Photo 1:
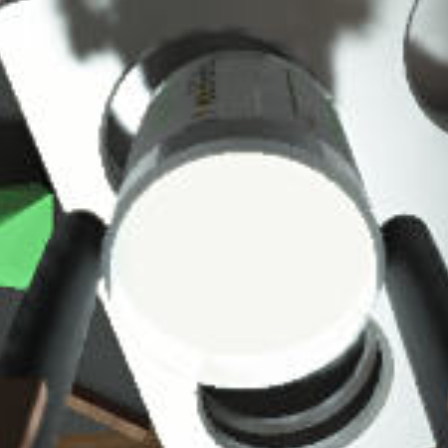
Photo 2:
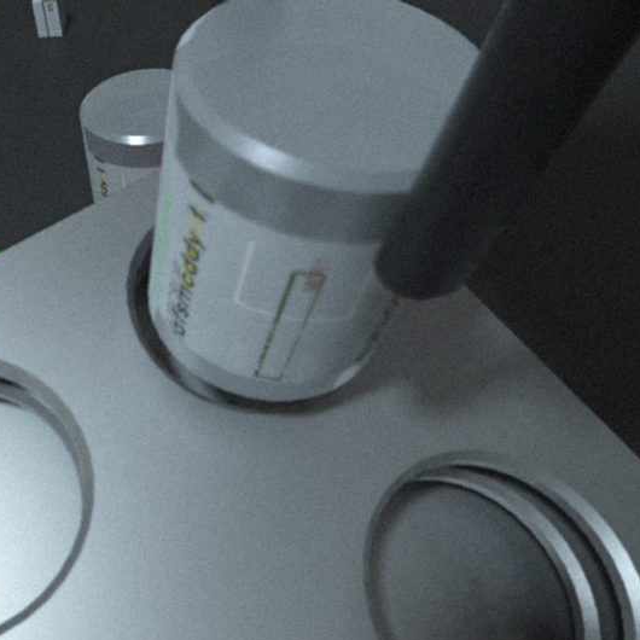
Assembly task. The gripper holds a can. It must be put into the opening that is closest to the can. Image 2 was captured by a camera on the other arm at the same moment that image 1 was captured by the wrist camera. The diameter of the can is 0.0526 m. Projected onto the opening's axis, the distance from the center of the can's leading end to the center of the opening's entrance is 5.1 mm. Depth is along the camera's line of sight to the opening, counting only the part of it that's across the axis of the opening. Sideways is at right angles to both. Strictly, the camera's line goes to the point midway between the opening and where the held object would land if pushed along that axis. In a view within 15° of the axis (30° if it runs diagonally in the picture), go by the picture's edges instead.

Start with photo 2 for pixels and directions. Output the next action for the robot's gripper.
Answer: Tilt the can's rear end 7 degrees right and 6 degrees toward the camera, pivoting on its leading end. Shift the can 0.0034 m left and 0.0041 m away from the camera. Then push it straight in.
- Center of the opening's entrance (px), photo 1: (216, 139)
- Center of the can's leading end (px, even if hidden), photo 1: (240, 148)
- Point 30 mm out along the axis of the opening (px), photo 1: (236, 187)
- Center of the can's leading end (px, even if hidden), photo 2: (261, 305)
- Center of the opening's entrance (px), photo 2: (249, 296)
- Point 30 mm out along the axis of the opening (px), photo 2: (288, 224)
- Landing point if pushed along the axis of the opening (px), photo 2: (255, 315)
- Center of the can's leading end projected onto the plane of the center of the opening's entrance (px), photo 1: (236, 141)
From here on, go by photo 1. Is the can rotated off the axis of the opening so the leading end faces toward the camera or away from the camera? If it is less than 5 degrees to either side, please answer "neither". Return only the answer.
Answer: neither
